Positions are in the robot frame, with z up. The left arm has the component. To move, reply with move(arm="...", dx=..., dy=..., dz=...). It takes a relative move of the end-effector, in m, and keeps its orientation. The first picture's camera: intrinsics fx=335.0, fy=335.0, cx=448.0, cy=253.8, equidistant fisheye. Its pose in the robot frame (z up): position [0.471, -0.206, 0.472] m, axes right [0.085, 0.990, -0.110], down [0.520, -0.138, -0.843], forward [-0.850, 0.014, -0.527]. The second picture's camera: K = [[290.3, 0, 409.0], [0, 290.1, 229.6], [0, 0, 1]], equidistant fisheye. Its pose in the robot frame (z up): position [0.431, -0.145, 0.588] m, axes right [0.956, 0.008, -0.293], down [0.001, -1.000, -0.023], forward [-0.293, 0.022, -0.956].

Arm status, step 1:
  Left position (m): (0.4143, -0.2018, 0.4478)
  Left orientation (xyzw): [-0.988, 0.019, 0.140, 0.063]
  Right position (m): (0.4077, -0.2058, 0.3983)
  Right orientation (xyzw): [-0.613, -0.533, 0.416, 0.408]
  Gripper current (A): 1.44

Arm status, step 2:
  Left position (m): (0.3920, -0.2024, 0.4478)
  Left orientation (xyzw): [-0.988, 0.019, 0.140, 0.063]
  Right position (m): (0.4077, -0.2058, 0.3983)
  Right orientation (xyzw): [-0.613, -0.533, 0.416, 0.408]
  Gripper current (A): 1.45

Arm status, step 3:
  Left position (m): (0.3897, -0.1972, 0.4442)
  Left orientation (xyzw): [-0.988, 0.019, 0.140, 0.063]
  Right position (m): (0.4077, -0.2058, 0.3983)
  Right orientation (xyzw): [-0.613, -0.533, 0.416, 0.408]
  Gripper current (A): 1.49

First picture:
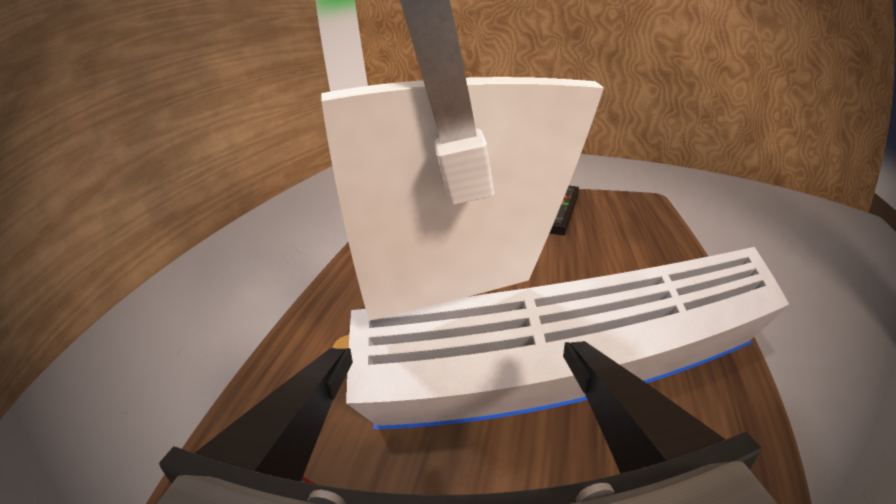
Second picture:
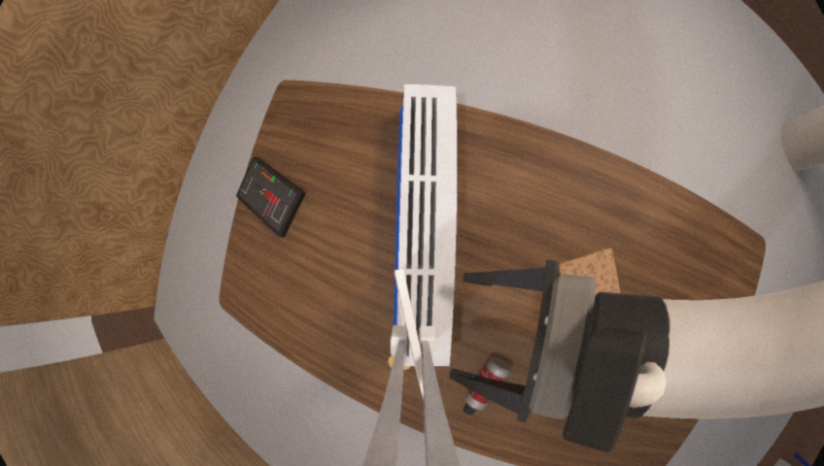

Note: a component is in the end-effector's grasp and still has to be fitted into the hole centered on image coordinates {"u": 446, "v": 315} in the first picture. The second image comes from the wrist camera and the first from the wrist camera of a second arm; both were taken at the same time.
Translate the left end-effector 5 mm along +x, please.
move(arm="left", dx=0.0050, dy=0.0000, dz=0.0000)
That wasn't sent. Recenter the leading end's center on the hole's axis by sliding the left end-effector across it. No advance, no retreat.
move(arm="left", dx=0.0009, dy=-0.0034, dz=-0.0003)
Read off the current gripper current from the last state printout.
1.49 A
